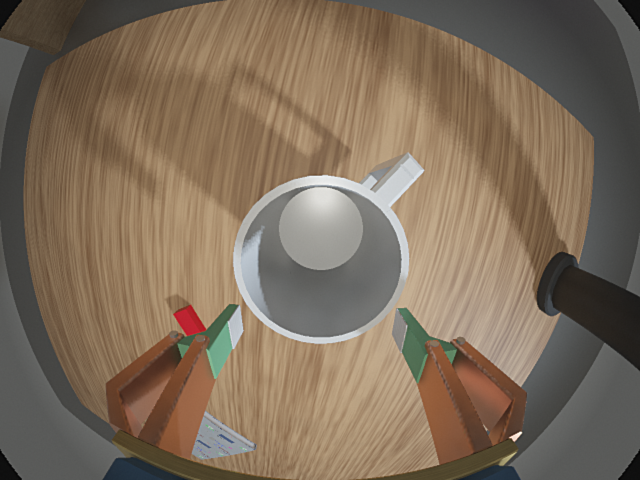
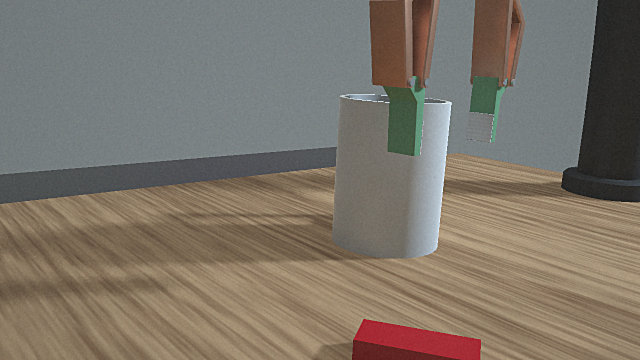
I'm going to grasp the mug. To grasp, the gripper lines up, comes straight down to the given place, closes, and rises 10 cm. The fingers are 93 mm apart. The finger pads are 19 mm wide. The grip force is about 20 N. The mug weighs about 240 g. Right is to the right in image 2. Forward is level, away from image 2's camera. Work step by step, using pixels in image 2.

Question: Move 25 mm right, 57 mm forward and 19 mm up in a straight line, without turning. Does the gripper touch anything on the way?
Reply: Path of the gripper's tip: [445, 146] to [465, 110]
Height above the table: 76 mm to 95 mm
After 24 mm, a finger hits the mug at [407, 104].
Answer: Yes
